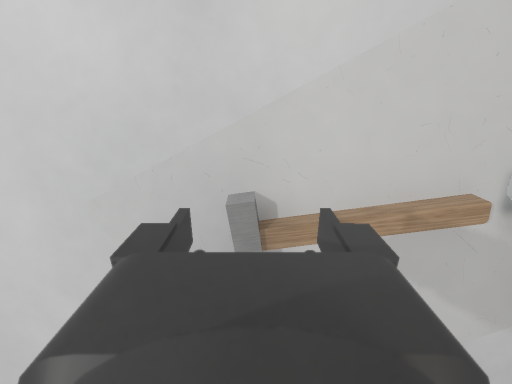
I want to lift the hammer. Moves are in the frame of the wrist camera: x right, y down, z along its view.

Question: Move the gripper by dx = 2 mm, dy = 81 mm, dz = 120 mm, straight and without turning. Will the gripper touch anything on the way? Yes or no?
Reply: No
